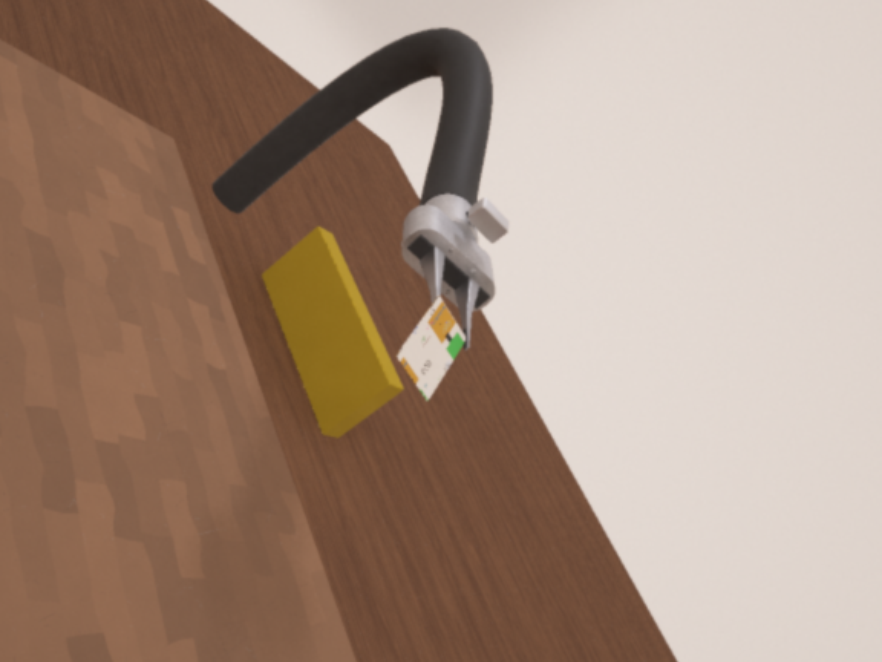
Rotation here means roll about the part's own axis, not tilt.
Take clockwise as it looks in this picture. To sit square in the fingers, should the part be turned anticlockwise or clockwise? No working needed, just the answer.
Anticlockwise

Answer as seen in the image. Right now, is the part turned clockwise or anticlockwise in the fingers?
Clockwise
